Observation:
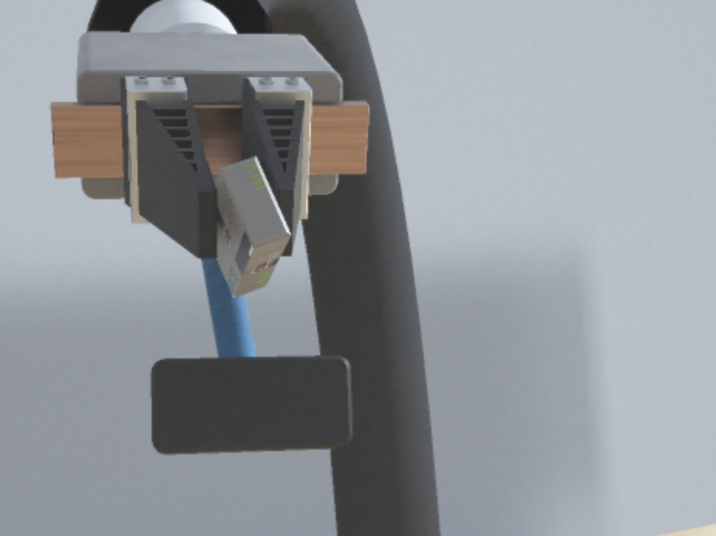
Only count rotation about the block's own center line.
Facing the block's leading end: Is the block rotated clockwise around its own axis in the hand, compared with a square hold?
No
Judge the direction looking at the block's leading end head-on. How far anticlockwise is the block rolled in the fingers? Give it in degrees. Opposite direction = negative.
+19
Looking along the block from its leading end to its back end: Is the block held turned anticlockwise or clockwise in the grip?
Anticlockwise
